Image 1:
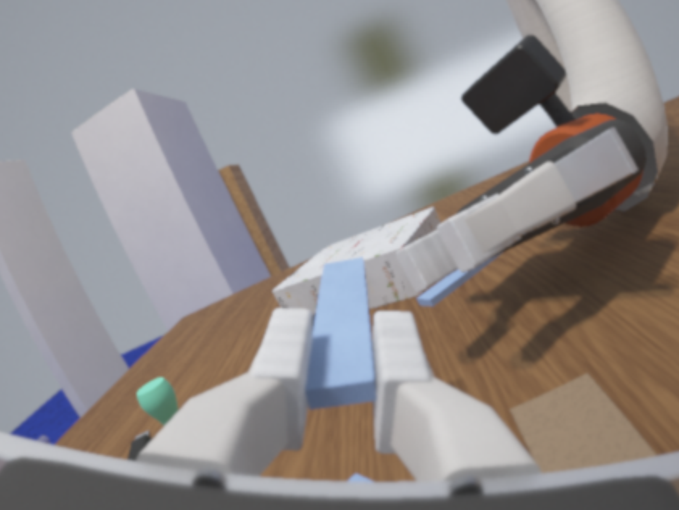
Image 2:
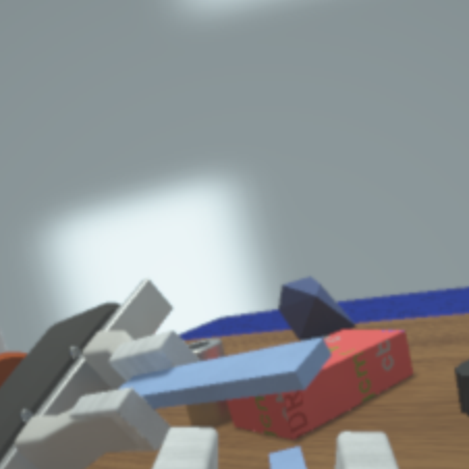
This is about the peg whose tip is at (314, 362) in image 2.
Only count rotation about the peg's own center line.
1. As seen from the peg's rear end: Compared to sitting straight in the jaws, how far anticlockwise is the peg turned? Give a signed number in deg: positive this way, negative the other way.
12
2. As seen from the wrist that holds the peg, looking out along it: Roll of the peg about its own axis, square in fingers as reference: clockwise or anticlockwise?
Anticlockwise
